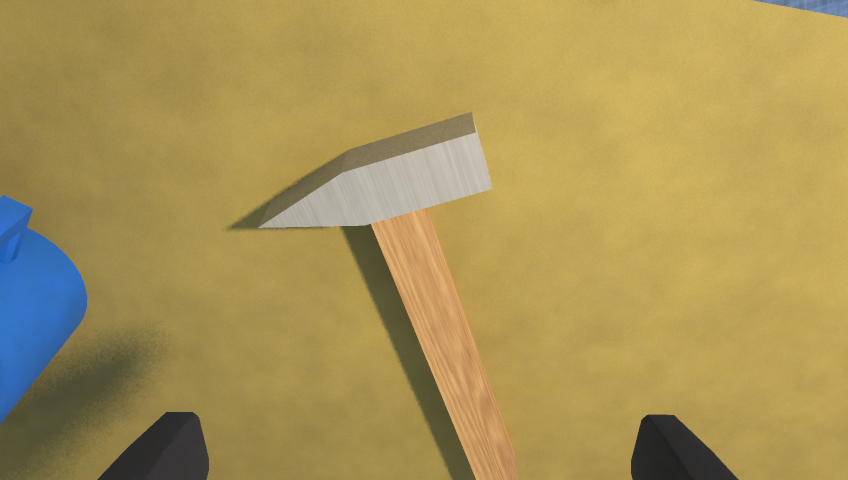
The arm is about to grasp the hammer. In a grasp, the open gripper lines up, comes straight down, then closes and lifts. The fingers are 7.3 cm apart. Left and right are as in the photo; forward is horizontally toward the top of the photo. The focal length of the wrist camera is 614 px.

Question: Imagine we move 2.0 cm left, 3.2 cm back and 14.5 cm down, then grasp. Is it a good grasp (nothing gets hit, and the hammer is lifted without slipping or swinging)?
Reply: No

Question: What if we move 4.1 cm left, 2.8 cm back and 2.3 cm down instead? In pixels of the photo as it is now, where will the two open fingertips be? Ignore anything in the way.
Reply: (74, 444) and (400, 446)
